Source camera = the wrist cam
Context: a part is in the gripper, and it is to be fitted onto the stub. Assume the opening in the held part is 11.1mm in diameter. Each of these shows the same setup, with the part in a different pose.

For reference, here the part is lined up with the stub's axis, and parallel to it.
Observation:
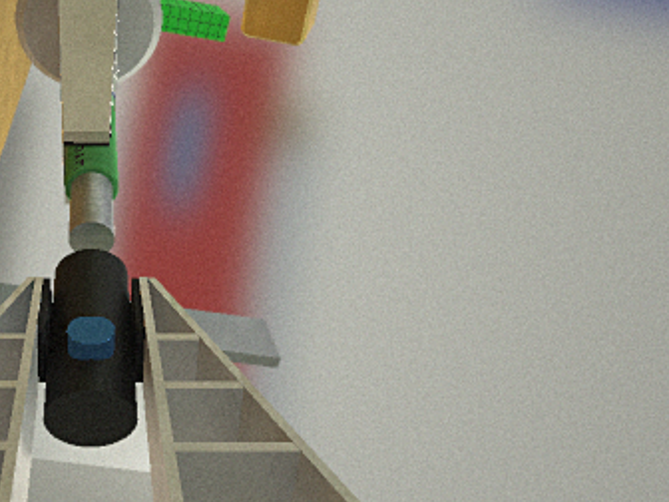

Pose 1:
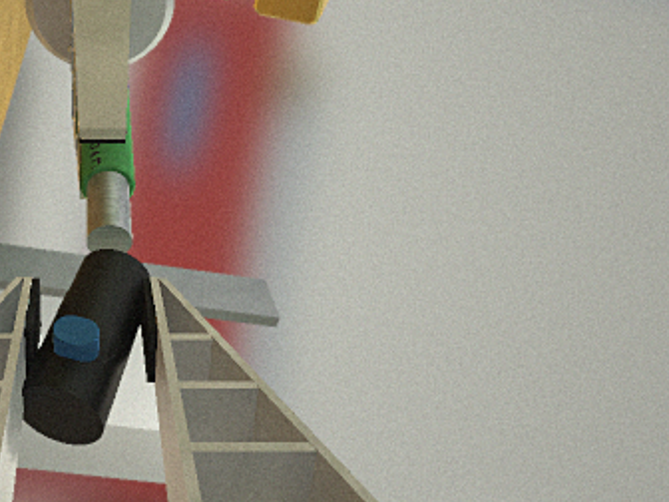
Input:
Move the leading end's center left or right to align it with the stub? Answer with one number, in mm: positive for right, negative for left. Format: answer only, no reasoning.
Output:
-1

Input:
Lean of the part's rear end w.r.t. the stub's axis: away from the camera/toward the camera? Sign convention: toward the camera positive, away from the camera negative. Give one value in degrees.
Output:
2

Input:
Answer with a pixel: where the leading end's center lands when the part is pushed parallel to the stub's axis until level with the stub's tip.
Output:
(114, 238)

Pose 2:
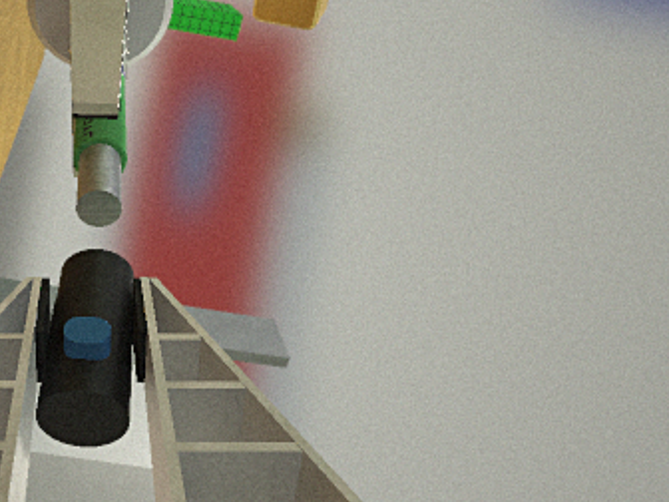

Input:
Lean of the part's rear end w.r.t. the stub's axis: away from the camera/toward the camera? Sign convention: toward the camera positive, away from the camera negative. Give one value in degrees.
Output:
0

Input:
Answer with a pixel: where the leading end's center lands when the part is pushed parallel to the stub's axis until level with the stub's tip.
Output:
(98, 227)

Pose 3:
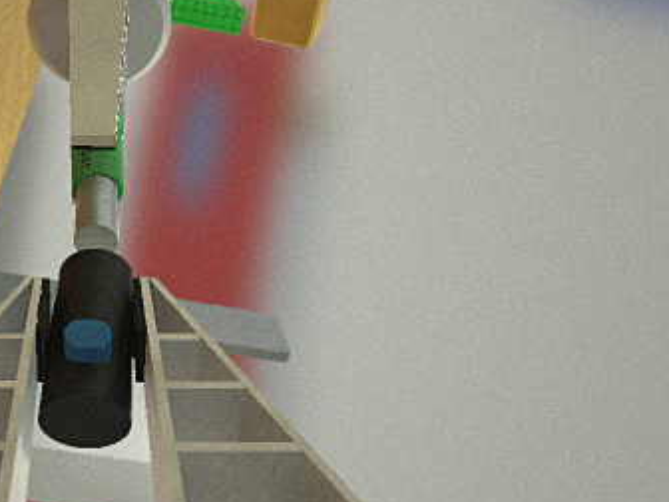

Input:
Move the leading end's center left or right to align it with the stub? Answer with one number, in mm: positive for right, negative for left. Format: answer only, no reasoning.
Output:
0

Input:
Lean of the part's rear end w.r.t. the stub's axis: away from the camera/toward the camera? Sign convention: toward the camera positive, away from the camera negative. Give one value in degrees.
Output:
-1

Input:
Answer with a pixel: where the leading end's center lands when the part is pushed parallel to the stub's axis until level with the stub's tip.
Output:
(97, 227)

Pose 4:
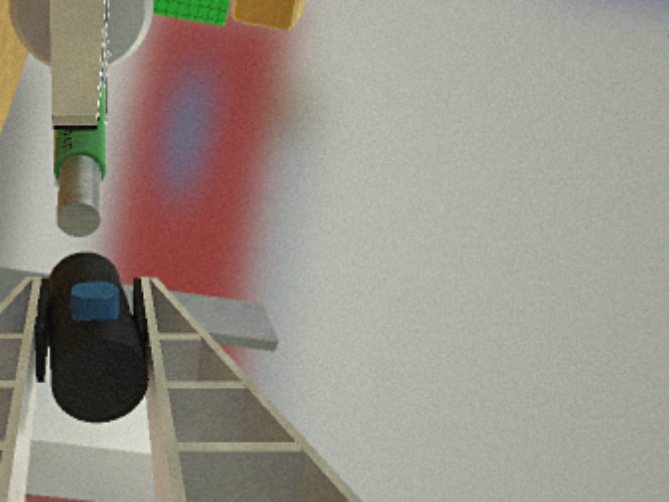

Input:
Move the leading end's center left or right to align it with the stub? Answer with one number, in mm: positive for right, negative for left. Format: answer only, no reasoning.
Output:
-2

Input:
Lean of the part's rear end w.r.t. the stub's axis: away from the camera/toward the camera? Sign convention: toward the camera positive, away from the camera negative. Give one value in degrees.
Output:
19

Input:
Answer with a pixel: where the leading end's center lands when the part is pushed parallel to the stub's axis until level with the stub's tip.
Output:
(85, 225)
